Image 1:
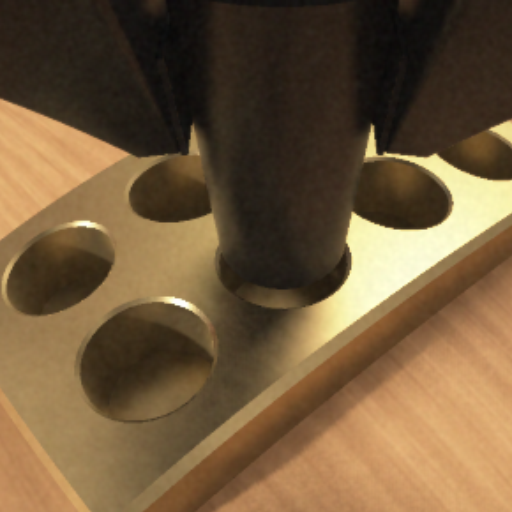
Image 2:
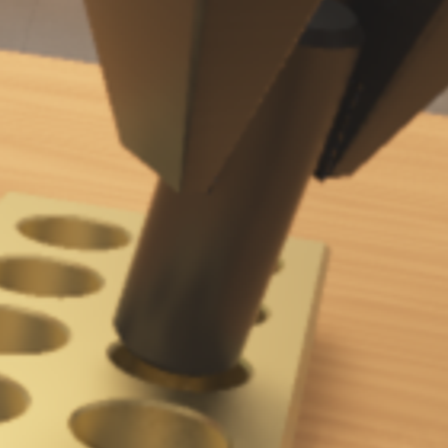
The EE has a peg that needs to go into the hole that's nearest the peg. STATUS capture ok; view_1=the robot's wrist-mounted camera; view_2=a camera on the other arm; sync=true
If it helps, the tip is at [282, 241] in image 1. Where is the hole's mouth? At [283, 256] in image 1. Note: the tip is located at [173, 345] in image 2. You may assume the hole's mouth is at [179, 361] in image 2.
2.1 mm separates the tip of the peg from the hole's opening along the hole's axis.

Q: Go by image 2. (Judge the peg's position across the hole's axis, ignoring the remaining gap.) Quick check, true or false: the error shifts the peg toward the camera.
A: False
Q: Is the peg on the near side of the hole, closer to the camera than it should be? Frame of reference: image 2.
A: No
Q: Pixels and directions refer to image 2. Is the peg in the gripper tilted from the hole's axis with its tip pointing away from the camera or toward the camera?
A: Away
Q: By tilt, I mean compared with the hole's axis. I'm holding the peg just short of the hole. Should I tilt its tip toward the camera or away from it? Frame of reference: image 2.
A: Toward the camera.
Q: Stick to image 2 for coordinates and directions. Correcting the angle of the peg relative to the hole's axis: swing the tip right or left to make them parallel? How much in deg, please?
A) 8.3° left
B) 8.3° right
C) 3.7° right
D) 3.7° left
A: B
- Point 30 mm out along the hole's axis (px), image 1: [283, 121]
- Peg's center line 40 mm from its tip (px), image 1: [282, 75]
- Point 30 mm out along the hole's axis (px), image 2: [210, 187]
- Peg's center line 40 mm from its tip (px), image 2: [250, 128]
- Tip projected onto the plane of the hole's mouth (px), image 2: [171, 357]
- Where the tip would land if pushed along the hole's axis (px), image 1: [282, 248]
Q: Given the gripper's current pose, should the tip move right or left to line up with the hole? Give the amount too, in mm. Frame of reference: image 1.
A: Right, 0.1 mm
